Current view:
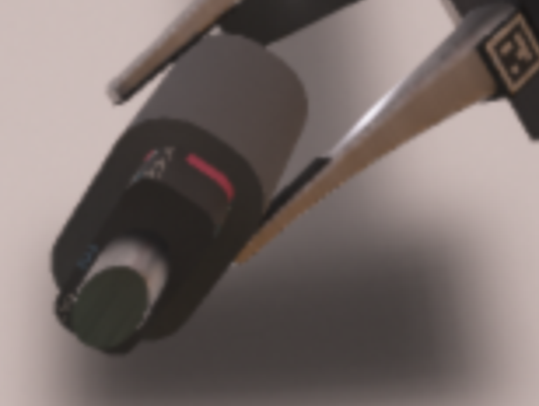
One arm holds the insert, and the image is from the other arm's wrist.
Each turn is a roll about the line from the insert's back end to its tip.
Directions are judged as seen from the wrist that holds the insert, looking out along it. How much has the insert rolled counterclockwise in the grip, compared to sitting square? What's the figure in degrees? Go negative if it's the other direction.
-25

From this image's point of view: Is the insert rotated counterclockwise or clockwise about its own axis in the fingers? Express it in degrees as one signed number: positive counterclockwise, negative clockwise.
25

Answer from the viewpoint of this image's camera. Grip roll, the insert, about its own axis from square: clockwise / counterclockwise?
counterclockwise
